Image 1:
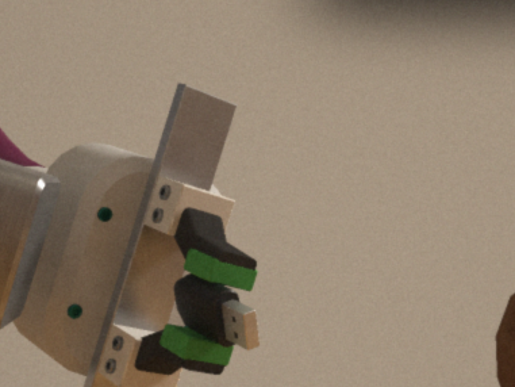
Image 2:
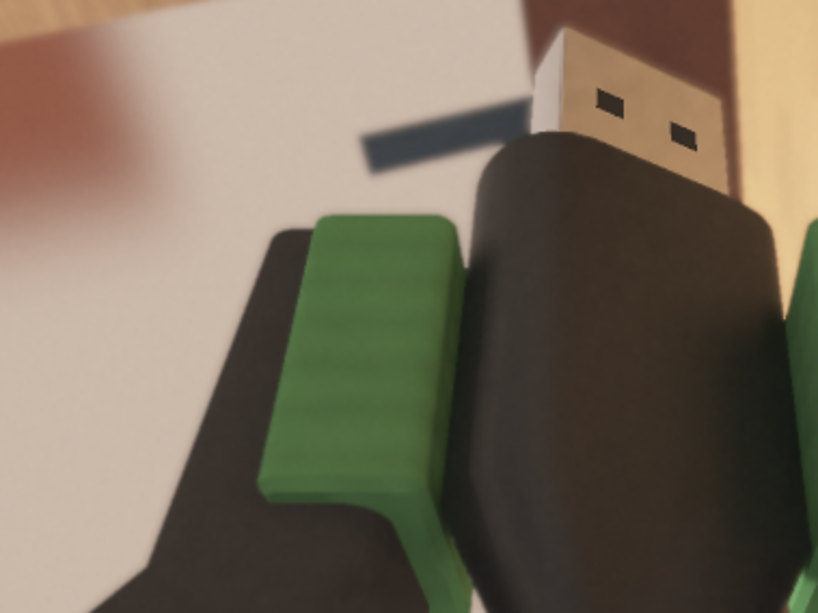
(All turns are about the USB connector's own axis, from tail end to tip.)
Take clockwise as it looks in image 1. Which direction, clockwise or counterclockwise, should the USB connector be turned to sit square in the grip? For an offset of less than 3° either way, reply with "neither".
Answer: Clockwise
